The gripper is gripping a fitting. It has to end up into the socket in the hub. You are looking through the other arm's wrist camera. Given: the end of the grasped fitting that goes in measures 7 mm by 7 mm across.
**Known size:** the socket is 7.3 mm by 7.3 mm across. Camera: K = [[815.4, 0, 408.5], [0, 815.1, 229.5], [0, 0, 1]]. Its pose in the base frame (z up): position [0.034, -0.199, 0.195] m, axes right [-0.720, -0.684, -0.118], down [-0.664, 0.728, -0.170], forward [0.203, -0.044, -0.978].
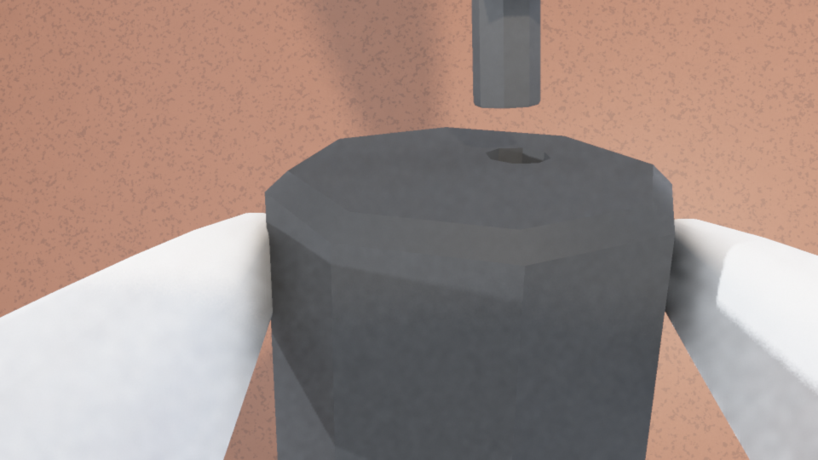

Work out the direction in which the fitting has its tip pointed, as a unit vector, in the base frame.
[-0.62, 0.67, -0.42]
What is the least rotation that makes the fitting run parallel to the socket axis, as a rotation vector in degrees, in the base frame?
[-2, -4, -3]
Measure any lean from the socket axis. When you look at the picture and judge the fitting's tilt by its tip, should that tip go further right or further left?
The tip should go further left.
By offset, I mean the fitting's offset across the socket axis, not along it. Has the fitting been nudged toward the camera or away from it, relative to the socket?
Toward it
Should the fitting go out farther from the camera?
Yes
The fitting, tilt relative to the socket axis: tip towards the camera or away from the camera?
Towards
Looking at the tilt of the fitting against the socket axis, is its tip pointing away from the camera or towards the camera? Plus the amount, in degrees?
4 degrees towards
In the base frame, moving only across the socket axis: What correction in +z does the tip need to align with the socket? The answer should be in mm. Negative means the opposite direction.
-2.7
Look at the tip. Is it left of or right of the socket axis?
Left
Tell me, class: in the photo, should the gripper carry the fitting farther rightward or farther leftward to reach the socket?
It should carry it farther rightward.
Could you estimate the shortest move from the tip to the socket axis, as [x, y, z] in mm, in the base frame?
[-0.3, -2.2, -2.7]
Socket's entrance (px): (517, 155)
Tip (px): (506, 105)
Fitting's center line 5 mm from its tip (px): (506, 60)
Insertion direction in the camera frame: [-0.01, 0.94, 0.34]
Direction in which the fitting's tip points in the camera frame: [0.04, 0.97, 0.26]
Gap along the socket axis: 6.6 mm
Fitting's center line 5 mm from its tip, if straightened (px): (509, 60)
